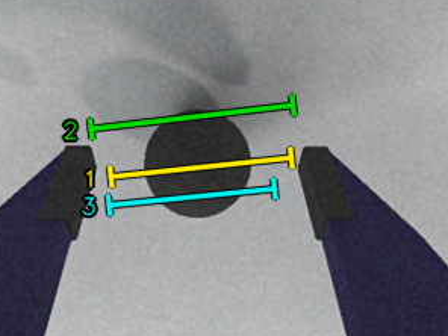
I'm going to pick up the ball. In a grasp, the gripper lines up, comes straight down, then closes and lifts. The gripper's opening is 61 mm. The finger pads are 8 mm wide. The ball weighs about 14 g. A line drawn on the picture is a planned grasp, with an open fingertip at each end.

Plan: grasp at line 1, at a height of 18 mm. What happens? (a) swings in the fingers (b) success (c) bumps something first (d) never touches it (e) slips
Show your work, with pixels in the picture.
Open fingertips: (110, 176) and (291, 157)
Way in: clear.
The fingers overlap it by 17 mm from their tips.
Width at the pads: 34 mm
Once gripped, the pads press on it about 10° from head-on.
Weight: about 14 g
Center of mass: (197, 162), 2 mm horizontally from the middle of where it's gripped
The pads can hold that.
Answer: b
